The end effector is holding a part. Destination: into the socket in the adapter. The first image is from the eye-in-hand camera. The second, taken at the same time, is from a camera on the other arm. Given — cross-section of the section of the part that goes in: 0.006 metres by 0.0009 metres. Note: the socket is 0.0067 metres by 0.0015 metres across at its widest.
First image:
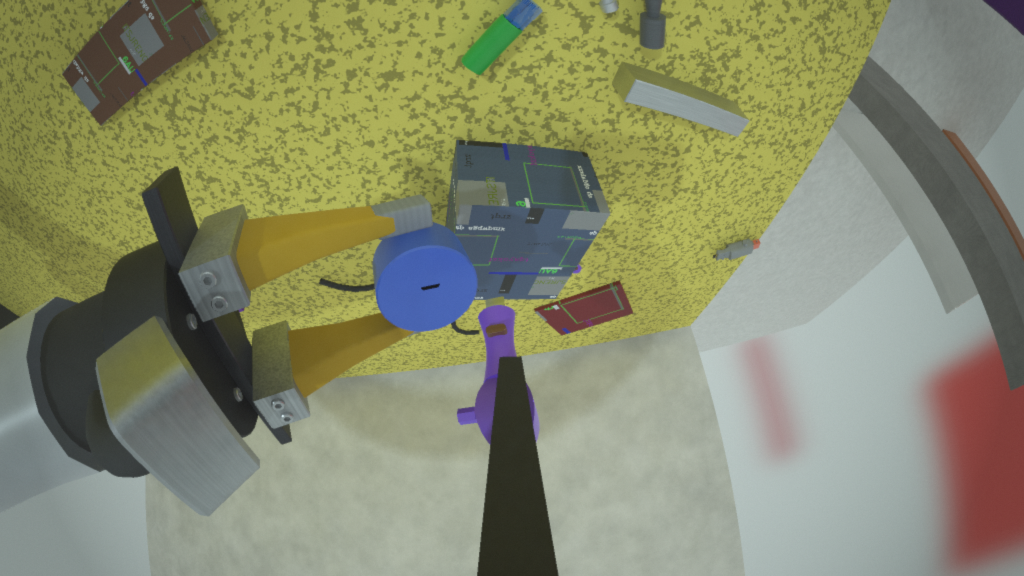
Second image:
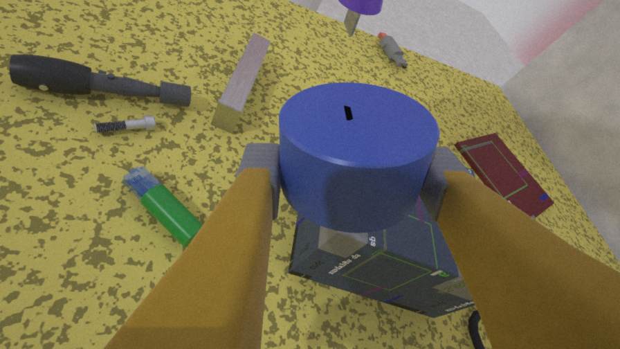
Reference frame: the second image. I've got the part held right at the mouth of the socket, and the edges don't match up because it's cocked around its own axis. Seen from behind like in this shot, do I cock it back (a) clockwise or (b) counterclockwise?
a
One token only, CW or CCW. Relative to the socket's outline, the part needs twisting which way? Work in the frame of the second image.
CW
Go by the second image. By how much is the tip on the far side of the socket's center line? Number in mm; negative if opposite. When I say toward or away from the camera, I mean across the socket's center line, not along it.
18
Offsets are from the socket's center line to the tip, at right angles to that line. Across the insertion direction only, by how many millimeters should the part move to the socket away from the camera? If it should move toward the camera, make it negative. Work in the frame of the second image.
-18 mm
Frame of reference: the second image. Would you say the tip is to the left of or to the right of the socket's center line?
Left
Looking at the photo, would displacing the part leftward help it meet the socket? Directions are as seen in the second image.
No
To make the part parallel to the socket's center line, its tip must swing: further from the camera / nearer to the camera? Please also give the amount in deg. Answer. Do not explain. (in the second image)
Nearer, 12°
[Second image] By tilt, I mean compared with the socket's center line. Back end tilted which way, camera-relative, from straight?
Toward the camera.
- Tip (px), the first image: x=494, y=298
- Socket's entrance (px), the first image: x=430, y=287
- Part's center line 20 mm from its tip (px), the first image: x=500, y=351
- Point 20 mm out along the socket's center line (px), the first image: x=443, y=325
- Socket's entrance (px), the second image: x=348, y=112
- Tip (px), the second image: x=348, y=30
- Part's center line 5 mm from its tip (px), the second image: x=355, y=10
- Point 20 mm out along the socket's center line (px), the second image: x=360, y=17
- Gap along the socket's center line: 12 mm
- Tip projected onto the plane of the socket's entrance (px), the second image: x=343, y=78
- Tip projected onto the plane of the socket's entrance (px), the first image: x=483, y=277
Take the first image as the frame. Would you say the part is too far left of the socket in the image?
No
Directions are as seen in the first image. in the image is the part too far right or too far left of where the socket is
too far right
